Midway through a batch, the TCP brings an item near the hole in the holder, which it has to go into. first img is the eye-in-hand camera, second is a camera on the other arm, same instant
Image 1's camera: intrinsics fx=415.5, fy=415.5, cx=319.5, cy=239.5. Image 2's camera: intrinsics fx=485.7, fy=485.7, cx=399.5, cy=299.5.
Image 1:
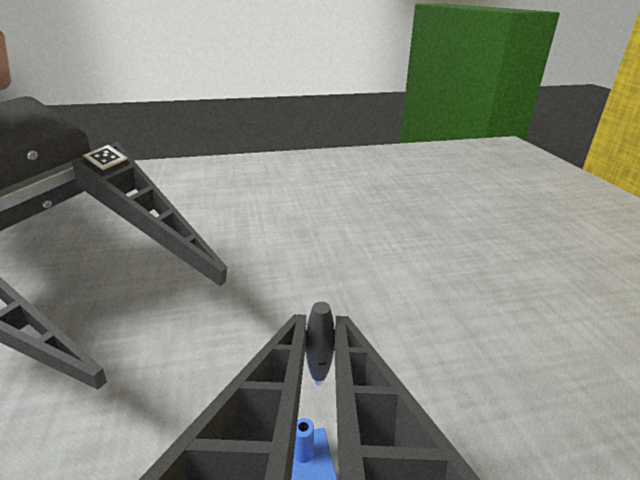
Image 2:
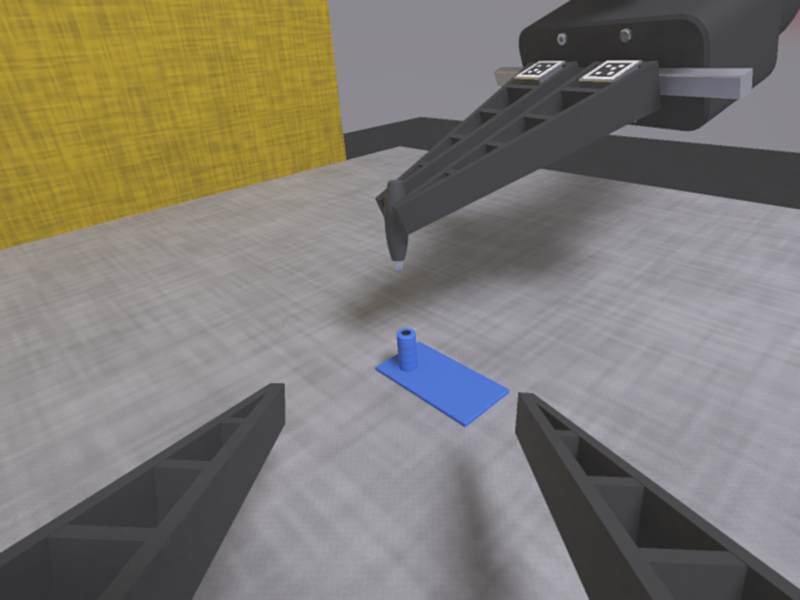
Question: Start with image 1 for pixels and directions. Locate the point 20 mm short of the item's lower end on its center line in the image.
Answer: [320, 345]

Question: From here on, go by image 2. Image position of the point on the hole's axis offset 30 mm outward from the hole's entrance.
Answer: [401, 271]

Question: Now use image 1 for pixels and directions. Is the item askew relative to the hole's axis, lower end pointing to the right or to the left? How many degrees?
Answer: 1 degree left

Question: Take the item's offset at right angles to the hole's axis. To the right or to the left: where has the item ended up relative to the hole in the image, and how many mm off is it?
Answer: To the right, 5.9 mm

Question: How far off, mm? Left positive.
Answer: -5.9 mm

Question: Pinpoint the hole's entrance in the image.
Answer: [303, 426]

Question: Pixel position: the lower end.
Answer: [318, 383]

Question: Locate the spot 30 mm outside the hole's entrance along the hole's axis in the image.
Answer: [302, 375]

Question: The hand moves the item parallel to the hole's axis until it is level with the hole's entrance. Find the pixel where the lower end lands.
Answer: [318, 430]

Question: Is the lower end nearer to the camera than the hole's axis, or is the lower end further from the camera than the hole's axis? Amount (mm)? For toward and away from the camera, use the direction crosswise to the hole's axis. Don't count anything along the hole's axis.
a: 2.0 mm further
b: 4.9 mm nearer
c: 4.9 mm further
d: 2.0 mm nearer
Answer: d

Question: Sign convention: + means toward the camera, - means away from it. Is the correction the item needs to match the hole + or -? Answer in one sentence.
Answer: The correction is -.

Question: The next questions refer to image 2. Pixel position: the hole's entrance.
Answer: [406, 332]

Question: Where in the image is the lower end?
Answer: [398, 269]

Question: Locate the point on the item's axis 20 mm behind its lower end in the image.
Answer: [396, 223]

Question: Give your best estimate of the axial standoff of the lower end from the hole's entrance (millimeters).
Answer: 28.3

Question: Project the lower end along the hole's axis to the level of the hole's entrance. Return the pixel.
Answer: [402, 325]

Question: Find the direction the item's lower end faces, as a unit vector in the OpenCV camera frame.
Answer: [0.04, 0.89, 0.45]

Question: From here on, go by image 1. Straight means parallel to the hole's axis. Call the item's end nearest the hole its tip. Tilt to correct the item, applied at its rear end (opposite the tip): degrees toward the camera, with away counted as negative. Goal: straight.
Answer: -2°

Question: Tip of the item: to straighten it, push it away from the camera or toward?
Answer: Toward
